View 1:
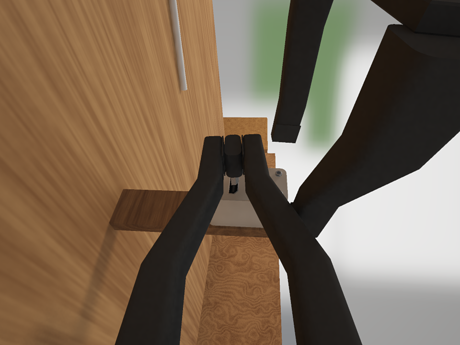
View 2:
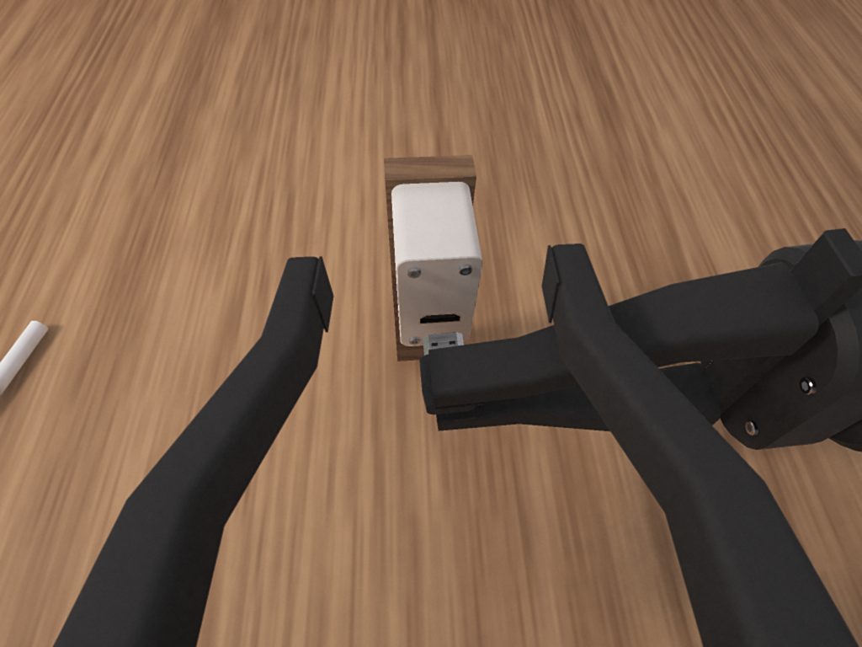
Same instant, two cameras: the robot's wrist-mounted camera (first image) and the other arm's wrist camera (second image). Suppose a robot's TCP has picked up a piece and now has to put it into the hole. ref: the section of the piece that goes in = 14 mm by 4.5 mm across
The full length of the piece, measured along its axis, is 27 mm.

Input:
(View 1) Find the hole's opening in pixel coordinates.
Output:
(233, 184)
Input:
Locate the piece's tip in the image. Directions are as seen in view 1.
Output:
(235, 176)
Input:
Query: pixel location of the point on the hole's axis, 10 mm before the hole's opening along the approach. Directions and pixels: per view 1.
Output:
(233, 174)
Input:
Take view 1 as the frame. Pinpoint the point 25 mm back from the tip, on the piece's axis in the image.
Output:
(232, 147)
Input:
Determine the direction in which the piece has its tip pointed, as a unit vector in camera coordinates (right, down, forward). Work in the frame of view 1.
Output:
[0.06, 0.64, 0.77]
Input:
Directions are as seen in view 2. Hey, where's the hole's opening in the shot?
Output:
(440, 318)
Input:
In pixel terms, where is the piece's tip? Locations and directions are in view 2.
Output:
(442, 336)
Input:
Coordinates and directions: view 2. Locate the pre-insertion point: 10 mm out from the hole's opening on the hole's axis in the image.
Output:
(442, 342)
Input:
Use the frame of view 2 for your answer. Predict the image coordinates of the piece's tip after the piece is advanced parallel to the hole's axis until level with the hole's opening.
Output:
(440, 316)
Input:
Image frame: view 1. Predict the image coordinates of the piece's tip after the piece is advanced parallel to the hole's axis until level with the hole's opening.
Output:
(235, 184)
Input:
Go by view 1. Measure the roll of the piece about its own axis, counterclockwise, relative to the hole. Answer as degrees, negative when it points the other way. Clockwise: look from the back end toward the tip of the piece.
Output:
5.2
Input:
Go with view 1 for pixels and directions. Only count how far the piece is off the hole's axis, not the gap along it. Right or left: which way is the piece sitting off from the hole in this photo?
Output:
right
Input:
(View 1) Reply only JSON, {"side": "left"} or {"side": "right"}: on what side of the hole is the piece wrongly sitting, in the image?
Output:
{"side": "right"}
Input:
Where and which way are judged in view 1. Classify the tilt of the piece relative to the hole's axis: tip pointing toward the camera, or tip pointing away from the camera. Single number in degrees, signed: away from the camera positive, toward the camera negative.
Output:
0.0
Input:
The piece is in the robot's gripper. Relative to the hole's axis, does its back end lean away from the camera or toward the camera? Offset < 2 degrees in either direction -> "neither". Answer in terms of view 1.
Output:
neither
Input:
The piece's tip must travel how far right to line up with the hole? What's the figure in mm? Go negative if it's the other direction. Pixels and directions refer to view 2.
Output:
-0.1
